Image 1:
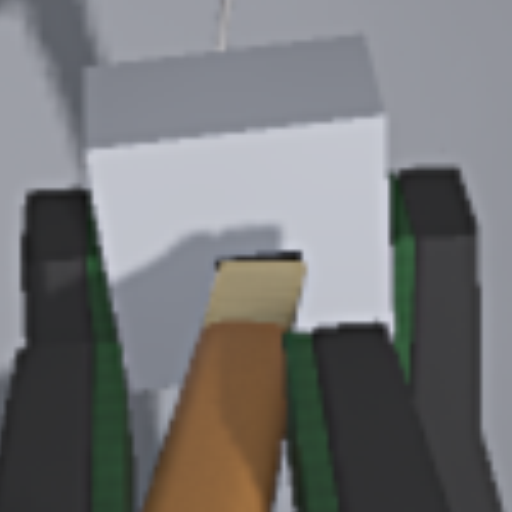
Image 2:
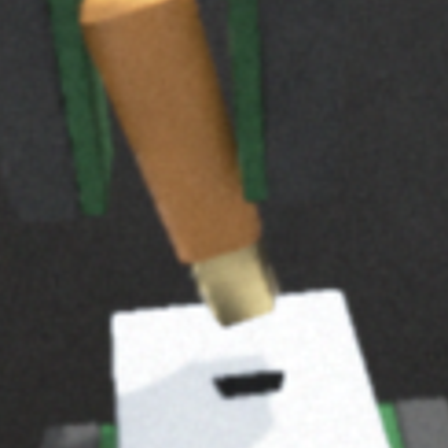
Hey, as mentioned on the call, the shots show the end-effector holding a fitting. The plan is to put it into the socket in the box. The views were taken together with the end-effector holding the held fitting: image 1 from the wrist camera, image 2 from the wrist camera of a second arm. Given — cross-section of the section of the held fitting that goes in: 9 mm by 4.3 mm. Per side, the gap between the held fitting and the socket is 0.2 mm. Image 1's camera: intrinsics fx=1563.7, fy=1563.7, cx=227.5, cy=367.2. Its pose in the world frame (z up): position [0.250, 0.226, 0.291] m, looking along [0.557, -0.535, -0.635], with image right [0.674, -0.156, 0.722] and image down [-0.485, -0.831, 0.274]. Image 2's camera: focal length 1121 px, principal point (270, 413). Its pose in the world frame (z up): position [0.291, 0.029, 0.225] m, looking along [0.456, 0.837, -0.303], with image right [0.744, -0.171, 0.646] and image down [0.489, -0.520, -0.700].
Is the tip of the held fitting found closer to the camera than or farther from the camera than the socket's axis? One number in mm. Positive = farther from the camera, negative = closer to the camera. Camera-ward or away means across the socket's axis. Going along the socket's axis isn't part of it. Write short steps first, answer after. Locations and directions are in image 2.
Image 2: tip at (246, 312), socket at (250, 384)
Image 1: tip at (265, 276), socket at (259, 272)
Let g be the gap along the axis, d the offset away from image 2's camera, and s the offset to the right in image 2
s ≈ 0.1 mm
In image 2 it looks 8.5 mm out along the axis: 0.77 g + 0.63 d = 8.5
In image 1 it looks 0.5 mm out along the axis: 0.61 g - 0.79 d + 0.07 s = 0.5
Solving: g = 7.1 mm, d = 4.8 mm
So: +4.8
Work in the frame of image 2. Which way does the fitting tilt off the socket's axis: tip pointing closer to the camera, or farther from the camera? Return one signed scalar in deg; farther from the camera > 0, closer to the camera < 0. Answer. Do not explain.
+2
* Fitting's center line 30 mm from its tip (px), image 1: (212, 493)
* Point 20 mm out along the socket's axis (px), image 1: (275, 398)
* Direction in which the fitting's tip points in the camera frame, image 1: [0.17, -0.67, 0.72]
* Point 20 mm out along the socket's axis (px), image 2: (241, 241)
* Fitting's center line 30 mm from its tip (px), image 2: (164, 87)
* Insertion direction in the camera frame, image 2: [0.04, 0.76, 0.65]
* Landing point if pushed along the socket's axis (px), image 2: (249, 359)
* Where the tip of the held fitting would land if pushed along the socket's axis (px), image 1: (260, 235)
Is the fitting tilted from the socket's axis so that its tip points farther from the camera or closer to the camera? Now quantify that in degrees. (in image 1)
0°
